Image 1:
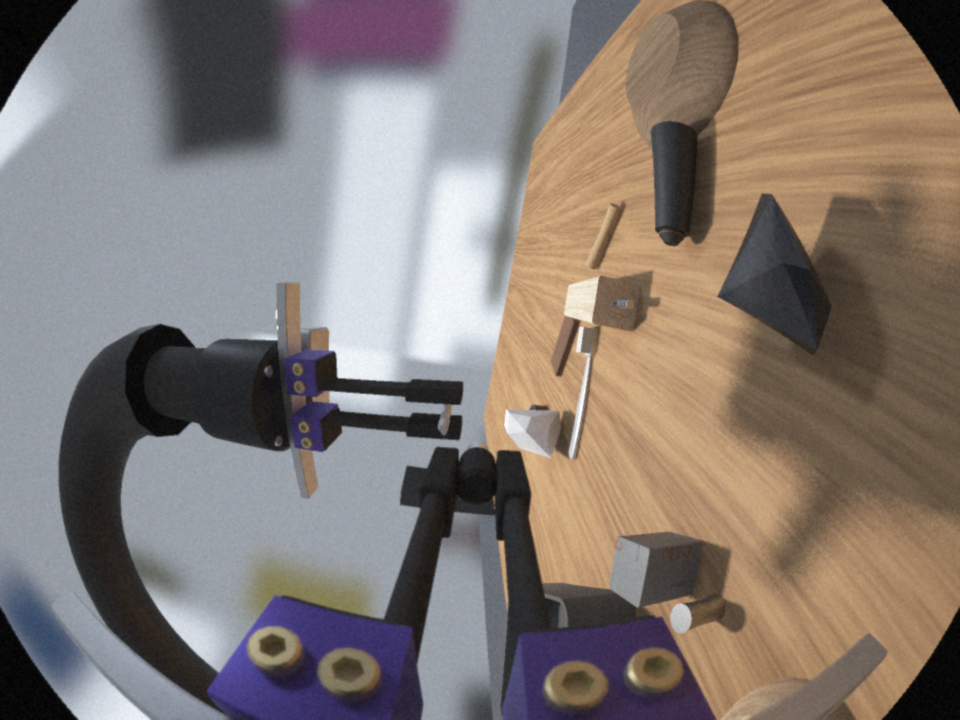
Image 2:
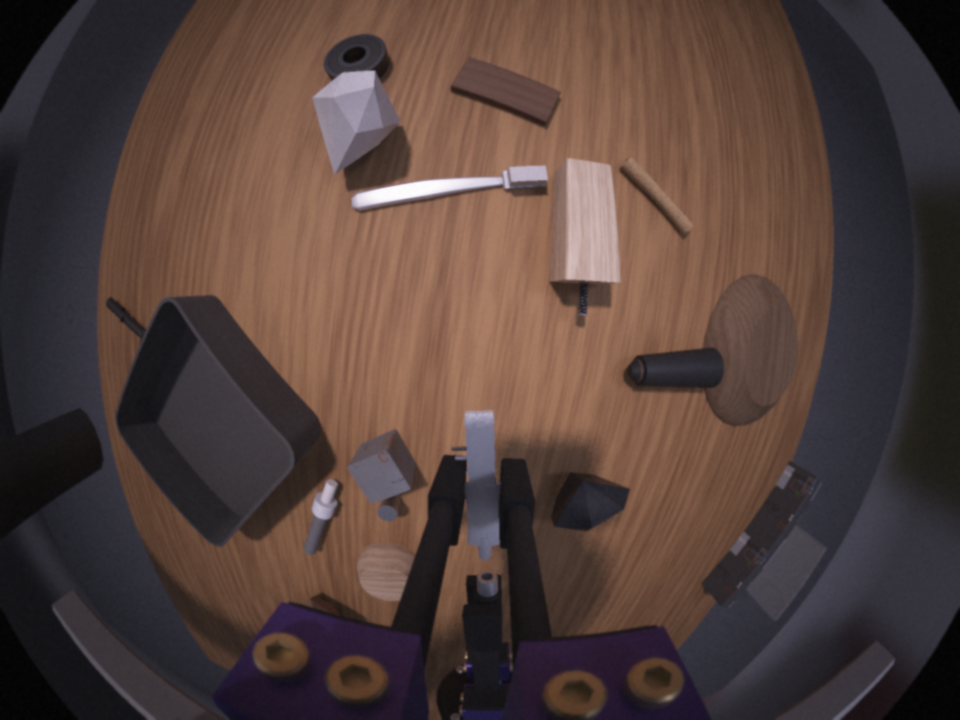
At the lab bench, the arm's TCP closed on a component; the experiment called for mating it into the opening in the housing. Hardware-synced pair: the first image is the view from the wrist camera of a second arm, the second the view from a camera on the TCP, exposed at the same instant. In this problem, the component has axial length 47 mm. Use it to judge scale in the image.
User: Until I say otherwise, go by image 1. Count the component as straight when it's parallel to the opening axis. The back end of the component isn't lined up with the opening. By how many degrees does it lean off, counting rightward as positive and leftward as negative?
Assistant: -3°
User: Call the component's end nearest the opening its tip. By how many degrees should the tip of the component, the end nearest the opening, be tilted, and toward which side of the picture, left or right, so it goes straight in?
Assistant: 3° to the left
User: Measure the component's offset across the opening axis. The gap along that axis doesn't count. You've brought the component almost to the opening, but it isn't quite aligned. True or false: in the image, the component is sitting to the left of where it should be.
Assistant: True
